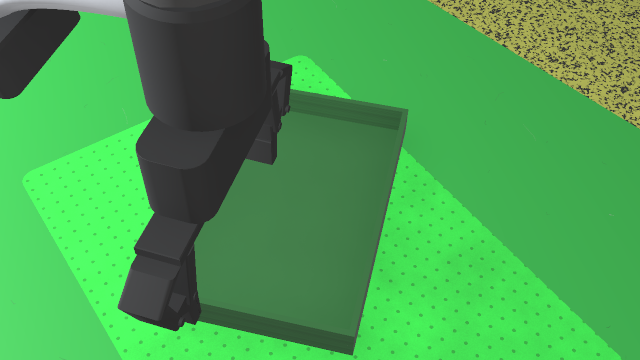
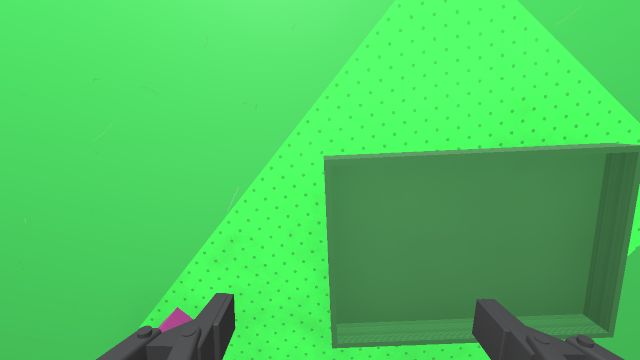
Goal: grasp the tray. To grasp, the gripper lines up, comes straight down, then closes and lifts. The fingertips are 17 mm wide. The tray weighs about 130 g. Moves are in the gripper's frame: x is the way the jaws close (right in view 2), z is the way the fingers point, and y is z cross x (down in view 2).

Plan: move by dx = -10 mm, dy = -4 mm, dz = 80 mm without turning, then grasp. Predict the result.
It's held firmly, and lifts cleanly.
